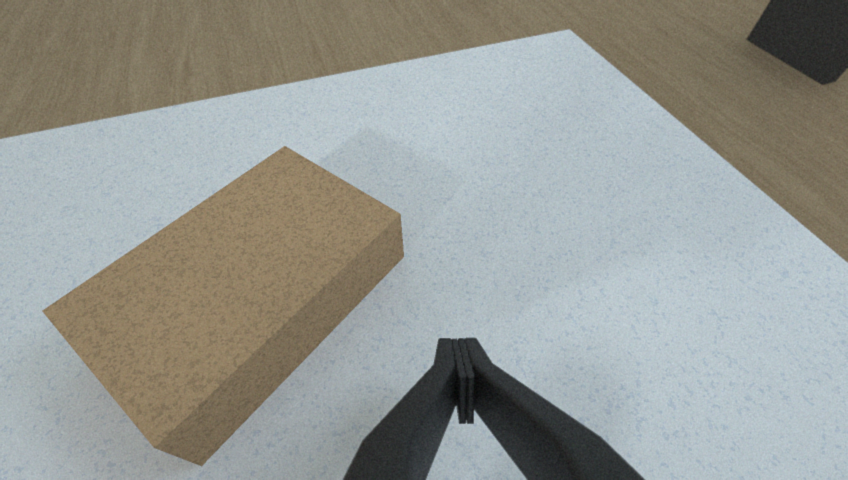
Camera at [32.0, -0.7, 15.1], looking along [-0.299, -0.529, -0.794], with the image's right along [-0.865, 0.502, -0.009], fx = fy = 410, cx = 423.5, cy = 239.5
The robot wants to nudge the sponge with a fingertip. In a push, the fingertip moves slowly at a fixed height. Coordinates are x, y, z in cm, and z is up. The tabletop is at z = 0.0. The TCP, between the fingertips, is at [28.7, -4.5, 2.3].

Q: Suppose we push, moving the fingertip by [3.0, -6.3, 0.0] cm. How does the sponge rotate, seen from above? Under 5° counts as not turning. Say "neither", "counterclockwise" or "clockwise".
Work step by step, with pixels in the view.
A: The push goes from [457, 357] to [300, 258].
In the view, it goes mostly left.
The center of mass is at [250, 279]. Projected to the push's height, it's at [242, 267].
The push's line passes above the center of mass.
Pushing left, above the center of mass, turns it counterclockwise.
Answer: counterclockwise
